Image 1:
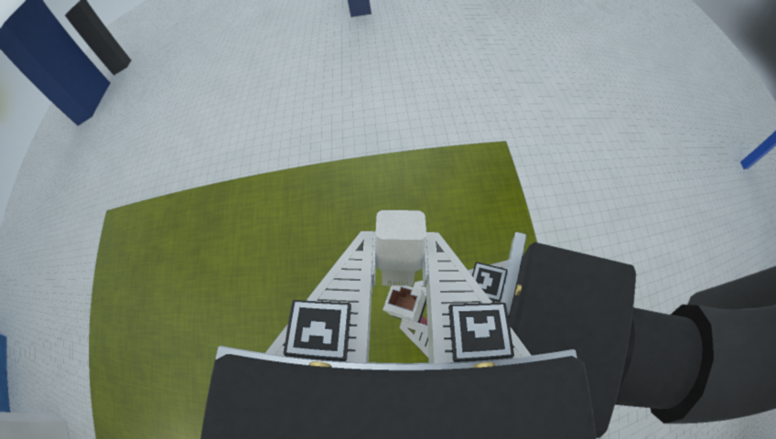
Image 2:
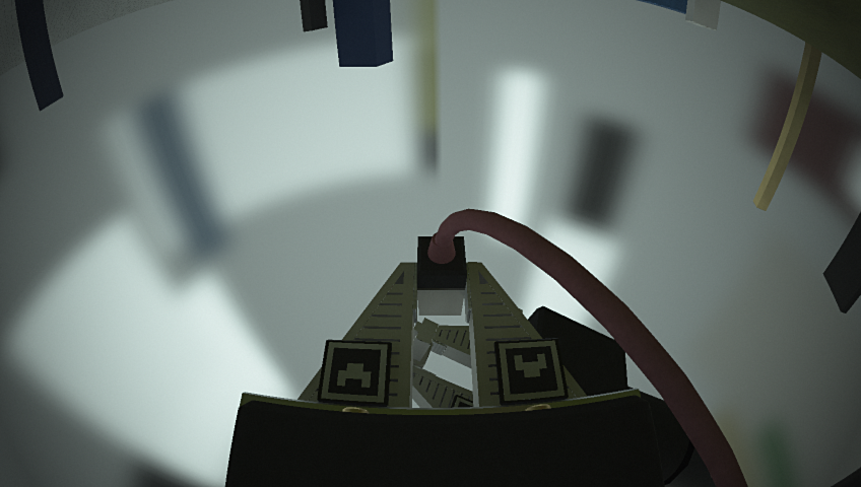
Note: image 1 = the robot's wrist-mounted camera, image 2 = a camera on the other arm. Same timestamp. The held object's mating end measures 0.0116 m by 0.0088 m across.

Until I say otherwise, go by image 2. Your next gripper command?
Swing the held object's rear end 18° right and 8° farther from the camera, pivoting on its leading end. Twist it 20° clockwise, as seen from its rear end. Shift the held object 4.3 mm right and 1.1 mm farther from the camera. Then slide it straight in.
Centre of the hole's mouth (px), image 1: [402, 300]
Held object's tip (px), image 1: [397, 278]
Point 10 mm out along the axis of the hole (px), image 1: [398, 295]
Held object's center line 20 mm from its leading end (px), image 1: [399, 248]
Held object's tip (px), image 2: [427, 330]
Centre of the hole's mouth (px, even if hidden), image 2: [439, 297]
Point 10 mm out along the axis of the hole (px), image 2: [439, 311]
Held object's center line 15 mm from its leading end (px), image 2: [417, 348]
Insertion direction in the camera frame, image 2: [0.00, -0.65, -0.76]
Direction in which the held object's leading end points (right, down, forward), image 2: [0.31, -0.71, -0.63]
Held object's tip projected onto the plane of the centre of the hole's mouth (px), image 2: [427, 300]
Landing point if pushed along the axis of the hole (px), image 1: [407, 291]
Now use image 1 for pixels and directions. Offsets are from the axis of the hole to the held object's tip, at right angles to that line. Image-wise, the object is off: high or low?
High
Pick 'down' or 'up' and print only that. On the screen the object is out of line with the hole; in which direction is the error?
up
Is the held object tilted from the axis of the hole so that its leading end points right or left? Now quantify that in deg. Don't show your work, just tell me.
13° left
